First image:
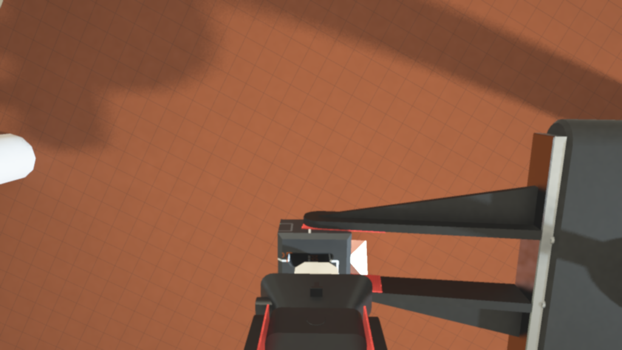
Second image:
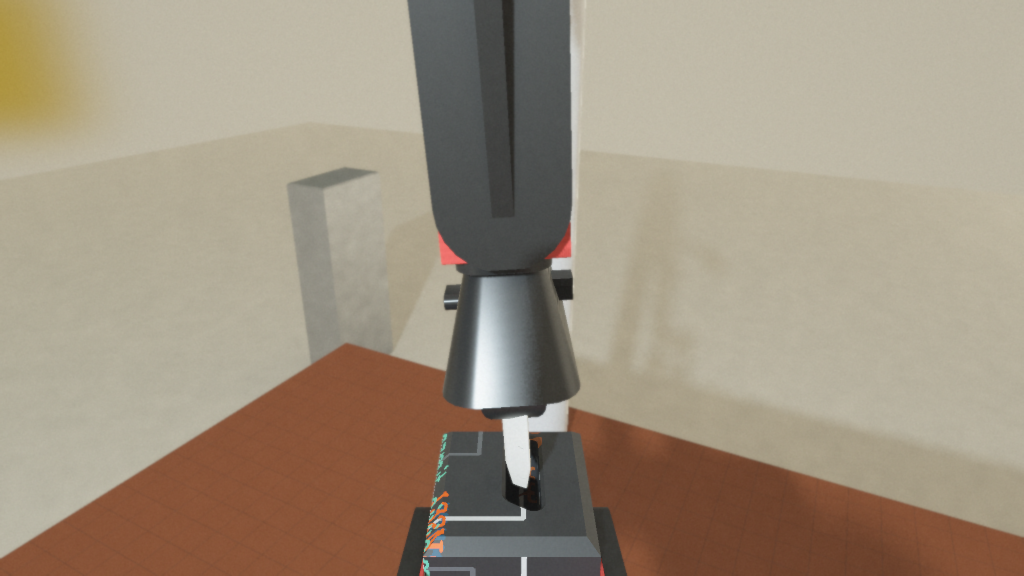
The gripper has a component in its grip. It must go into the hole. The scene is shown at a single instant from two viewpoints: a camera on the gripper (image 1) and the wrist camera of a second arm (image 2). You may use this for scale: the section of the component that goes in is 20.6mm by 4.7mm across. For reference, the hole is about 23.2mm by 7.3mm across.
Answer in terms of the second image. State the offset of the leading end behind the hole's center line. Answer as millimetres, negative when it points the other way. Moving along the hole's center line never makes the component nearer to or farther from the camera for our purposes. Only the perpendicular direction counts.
-4
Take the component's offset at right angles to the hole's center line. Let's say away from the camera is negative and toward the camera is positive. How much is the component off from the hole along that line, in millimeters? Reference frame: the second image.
+4 mm
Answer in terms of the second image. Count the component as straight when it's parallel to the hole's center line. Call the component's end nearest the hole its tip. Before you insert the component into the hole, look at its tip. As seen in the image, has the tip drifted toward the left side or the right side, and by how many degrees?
The right side, 3 degrees
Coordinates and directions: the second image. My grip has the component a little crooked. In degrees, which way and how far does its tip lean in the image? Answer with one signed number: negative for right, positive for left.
-3°
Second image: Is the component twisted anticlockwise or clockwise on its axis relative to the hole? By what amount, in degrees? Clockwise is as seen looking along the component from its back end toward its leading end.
0 degrees
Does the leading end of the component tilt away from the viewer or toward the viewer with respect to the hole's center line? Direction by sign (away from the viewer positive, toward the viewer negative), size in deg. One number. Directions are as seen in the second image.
-1
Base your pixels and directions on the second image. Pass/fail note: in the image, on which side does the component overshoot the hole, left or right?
Left
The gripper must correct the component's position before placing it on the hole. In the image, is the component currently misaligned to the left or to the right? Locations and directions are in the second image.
To the left
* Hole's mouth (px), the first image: (309, 260)
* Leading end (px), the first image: (316, 264)
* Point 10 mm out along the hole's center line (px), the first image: (309, 269)
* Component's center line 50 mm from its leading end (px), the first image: (315, 328)
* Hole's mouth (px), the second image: (522, 470)
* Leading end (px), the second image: (519, 468)
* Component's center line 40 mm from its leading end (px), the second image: (507, 286)
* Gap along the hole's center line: 3 mm
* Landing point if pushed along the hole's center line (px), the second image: (519, 481)
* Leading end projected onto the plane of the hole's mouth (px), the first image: (316, 262)
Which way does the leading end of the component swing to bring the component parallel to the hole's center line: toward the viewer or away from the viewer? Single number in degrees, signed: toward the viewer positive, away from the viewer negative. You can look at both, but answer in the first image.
-3
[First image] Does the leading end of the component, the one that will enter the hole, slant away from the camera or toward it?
toward
